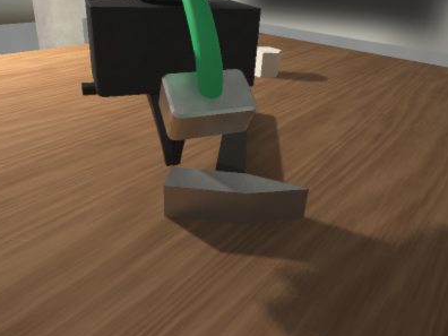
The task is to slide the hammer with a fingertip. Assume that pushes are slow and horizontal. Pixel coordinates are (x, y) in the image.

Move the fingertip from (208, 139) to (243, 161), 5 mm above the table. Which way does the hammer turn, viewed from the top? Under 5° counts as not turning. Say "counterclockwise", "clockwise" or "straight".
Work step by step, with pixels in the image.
In the image, it goes mostly right.
The center of mass is at (224, 186). Projected to the push's height, it's at (223, 195).
The push's line passes above the center of mass.
Pushing right, above the center of mass, turns it clockwise.
Answer: clockwise
